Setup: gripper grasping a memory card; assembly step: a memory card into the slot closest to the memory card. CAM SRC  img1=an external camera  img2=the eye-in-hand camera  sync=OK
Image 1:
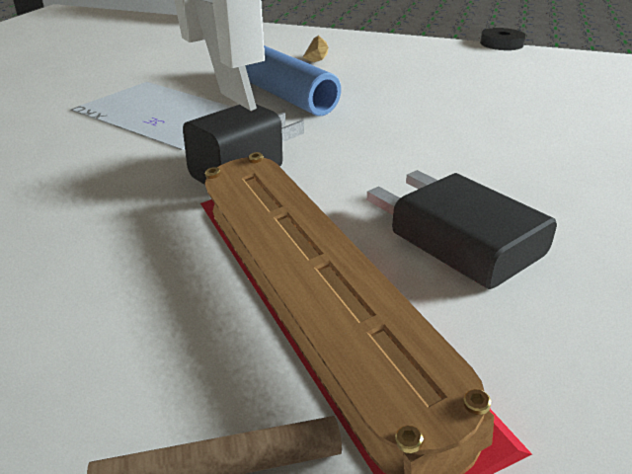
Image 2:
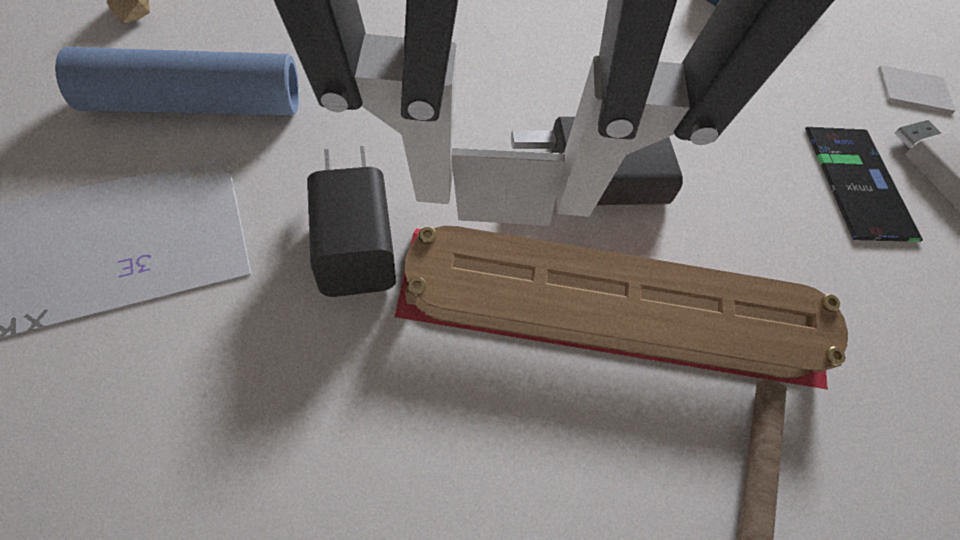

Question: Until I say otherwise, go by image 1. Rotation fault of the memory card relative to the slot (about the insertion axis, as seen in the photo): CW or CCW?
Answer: CCW
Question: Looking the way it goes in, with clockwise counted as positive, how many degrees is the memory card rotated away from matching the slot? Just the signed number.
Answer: -5
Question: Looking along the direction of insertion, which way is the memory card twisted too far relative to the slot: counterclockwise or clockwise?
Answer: counterclockwise
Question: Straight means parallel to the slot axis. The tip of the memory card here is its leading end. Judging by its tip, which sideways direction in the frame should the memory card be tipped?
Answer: Left
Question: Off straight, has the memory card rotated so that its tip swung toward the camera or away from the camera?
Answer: Toward the camera
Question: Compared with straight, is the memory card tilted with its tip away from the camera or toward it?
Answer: It's tilted with its tip toward the camera.
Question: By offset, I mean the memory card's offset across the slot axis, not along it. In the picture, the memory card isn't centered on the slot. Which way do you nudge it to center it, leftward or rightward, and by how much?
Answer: Rightward, 1.0 mm
